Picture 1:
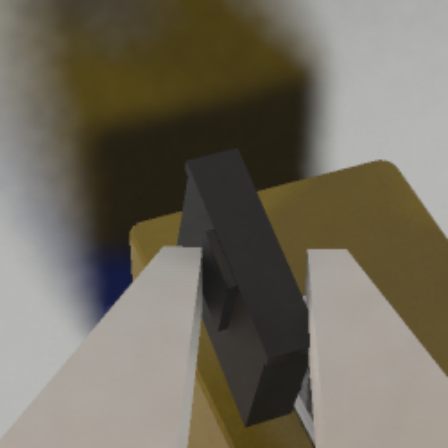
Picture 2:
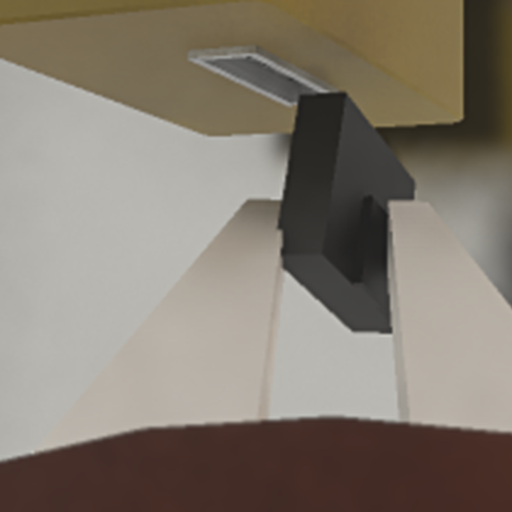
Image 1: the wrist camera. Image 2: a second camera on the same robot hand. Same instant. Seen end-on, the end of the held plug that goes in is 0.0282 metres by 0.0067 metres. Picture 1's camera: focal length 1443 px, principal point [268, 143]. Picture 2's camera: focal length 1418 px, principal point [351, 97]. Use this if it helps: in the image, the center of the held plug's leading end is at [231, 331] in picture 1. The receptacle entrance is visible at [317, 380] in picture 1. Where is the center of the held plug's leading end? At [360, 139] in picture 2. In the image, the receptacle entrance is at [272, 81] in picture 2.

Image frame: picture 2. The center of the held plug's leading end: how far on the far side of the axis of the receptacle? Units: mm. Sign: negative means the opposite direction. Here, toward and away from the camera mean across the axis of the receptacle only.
+2.2

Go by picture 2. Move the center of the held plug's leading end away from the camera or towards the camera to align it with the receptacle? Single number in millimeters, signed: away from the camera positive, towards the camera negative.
-2.2

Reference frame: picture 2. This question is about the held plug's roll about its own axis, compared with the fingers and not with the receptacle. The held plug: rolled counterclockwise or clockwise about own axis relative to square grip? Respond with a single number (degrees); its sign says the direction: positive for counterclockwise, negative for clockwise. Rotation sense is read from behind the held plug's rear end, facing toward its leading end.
+21.8

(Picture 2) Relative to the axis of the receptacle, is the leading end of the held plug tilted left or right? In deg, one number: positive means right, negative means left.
+7.1

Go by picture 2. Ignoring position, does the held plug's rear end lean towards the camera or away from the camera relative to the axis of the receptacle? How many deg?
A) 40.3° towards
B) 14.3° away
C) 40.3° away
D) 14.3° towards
D

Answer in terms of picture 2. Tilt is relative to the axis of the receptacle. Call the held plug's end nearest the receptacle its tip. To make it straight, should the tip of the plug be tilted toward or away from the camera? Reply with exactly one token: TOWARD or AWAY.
TOWARD

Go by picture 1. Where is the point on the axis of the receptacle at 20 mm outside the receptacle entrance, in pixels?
[323, 282]

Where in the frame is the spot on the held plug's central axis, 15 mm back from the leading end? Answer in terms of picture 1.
[244, 278]

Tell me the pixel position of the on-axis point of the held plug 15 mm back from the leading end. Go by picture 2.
[346, 240]

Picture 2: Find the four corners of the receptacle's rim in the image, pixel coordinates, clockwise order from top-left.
[201, 60], [250, 56], [335, 100], [291, 103]

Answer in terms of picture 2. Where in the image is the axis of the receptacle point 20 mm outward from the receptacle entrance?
[268, 227]

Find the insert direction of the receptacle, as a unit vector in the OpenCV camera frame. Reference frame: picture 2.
[0.01, -0.98, 0.21]

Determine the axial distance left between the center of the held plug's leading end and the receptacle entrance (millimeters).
7.4

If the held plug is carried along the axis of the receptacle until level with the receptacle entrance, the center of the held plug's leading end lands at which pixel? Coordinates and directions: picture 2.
[361, 86]

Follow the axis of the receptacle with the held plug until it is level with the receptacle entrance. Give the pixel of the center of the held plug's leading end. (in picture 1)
[231, 365]
